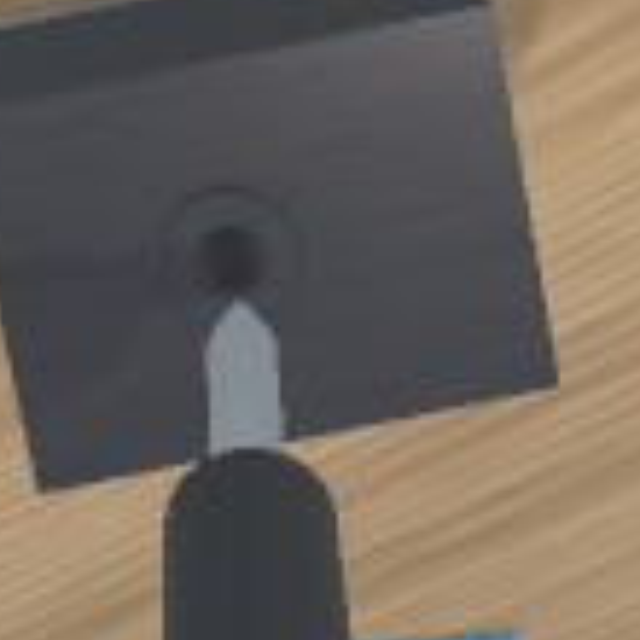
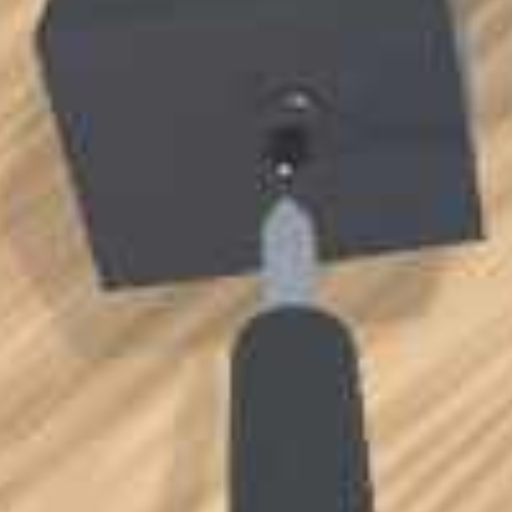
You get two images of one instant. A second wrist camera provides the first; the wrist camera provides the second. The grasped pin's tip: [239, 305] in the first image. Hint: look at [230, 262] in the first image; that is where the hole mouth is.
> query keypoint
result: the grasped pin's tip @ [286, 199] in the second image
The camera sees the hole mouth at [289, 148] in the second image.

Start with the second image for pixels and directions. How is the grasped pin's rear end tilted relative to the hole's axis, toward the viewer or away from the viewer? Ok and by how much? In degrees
6 deg toward
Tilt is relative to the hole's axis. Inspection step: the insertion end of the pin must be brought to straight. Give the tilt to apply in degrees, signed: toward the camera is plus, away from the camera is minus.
6°
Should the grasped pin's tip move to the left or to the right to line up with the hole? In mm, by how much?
0.1 mm left
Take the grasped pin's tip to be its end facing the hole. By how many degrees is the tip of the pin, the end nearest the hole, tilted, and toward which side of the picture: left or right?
3° to the left
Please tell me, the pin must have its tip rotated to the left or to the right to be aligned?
To the right.
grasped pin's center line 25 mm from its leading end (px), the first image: [246, 441]
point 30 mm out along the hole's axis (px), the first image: [257, 376]
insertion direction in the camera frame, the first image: [-0.05, -0.18, 0.98]
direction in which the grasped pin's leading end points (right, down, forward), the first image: [0.00, -0.28, 0.96]
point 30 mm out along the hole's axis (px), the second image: [279, 282]
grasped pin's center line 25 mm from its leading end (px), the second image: [291, 299]
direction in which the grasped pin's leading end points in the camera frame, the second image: [0.00, -0.28, 0.96]
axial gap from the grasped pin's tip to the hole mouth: 12.4 mm
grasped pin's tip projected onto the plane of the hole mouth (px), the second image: [289, 148]
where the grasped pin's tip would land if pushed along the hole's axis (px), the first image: [229, 261]
